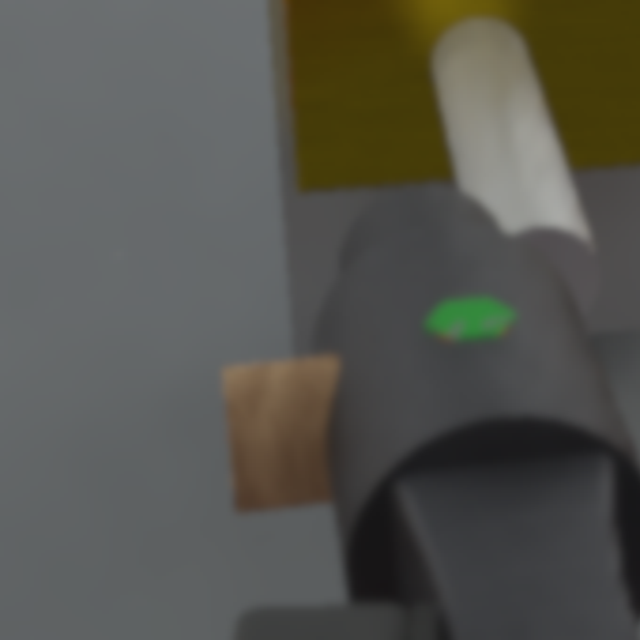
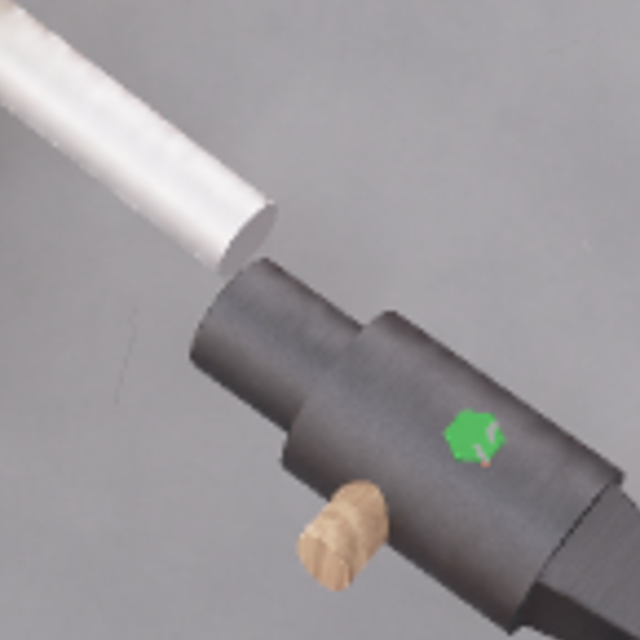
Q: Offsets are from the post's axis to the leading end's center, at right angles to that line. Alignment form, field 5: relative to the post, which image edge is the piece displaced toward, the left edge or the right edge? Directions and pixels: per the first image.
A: Left edge
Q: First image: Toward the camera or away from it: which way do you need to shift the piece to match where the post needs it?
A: Away
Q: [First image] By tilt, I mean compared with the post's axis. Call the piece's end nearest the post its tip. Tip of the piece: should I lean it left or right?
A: Right.
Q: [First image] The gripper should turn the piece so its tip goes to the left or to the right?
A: So the tip goes to the right.
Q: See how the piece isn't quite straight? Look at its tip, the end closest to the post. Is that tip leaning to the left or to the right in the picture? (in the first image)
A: Left
